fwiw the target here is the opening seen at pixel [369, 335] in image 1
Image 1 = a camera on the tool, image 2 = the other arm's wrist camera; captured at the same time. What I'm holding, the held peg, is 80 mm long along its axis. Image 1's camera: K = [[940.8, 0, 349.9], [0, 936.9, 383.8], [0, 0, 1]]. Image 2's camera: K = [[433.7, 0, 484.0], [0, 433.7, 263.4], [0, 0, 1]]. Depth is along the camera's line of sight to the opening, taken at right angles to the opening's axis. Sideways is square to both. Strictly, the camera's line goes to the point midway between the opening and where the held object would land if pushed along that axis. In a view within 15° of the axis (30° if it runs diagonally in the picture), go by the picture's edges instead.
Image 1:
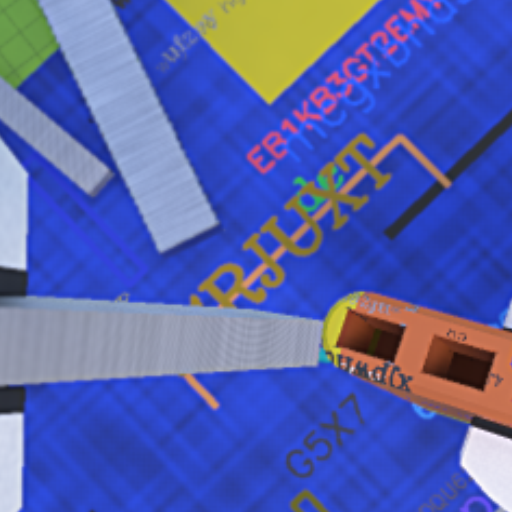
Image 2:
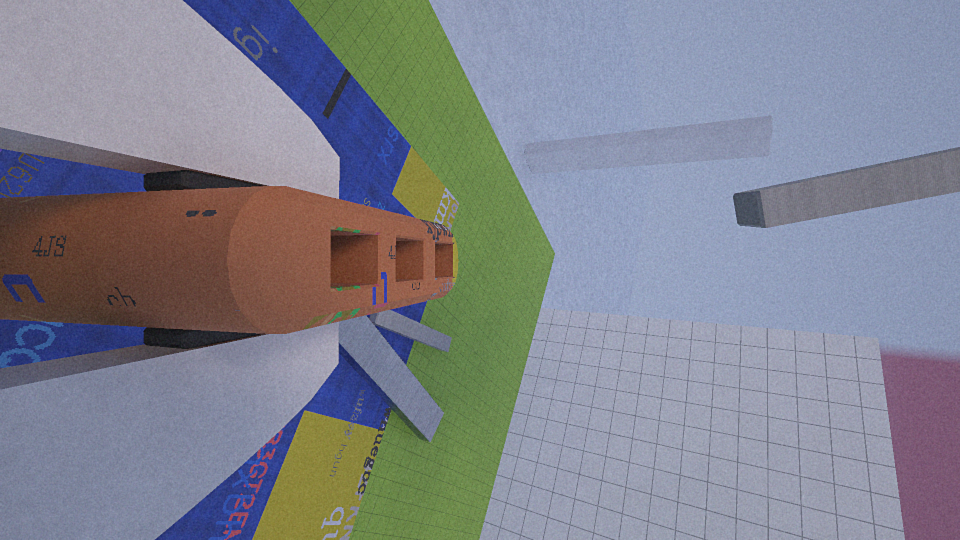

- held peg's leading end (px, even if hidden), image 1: [285, 337]
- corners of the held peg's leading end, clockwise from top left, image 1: [255, 313], [321, 324], [316, 361], [250, 349]
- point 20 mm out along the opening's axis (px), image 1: [335, 313]
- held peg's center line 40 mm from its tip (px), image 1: [83, 336]
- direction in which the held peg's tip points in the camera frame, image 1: [0.39, -0.04, 0.92]
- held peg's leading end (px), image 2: [745, 210]
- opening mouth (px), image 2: [445, 260]
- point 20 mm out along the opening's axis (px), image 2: [540, 260]
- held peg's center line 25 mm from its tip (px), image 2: [926, 174]
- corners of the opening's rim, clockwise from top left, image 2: [435, 241], [454, 244], [454, 276], [435, 278]
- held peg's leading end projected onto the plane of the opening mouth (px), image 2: [431, 216]
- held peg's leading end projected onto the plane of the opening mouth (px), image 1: [395, 390]
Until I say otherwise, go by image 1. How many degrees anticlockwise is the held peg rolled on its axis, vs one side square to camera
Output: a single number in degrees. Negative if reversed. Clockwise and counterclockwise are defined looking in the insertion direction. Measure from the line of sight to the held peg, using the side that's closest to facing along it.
-9
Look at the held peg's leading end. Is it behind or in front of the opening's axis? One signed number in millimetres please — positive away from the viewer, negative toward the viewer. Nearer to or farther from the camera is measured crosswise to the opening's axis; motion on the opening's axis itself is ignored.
-10
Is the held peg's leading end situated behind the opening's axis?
no
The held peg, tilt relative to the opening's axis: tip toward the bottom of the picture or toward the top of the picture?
up
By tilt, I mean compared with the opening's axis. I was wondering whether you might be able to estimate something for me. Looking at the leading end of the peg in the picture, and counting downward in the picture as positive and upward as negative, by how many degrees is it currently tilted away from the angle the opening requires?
-11°
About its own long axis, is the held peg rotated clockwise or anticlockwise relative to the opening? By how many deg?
anticlockwise, 7°
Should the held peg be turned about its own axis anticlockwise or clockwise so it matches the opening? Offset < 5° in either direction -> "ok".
clockwise
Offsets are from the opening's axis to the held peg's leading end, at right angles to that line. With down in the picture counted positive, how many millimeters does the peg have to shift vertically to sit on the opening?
-7 mm
